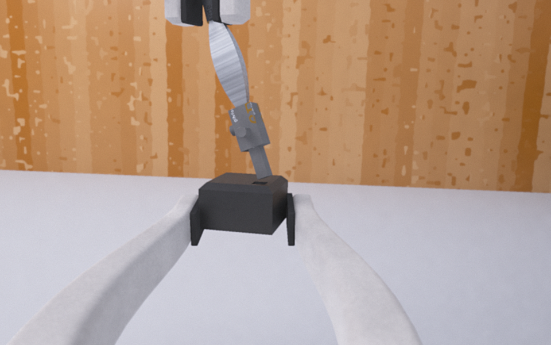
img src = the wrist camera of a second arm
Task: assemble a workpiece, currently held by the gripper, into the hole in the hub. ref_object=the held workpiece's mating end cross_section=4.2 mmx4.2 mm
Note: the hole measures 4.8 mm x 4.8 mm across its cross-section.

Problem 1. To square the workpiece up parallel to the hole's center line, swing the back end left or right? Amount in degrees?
Right, 18°

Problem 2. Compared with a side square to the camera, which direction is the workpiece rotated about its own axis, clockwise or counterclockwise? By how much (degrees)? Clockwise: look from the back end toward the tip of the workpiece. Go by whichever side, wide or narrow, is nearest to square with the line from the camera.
Hard to tell from this view: somewhere between 44° clockwise and 5° clockwise. I'd look again from closer, or from another side.

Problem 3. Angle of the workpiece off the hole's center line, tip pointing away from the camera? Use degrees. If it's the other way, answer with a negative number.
-14

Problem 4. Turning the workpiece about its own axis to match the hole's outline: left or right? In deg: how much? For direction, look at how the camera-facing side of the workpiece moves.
Can't tell exactly from this view: probably between 1° right and 40° right. A closer look or another angle would help.
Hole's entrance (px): (259, 182)
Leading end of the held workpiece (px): (265, 177)
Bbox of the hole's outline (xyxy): [251, 181, 268, 184]
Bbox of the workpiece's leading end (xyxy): [257, 175, 272, 179]
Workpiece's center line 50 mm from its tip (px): (222, 43)
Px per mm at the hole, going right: 2.9
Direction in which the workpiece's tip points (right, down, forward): [0.30, 0.95, -0.06]
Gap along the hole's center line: 1.9 mm
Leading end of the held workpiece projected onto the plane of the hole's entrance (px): (265, 182)
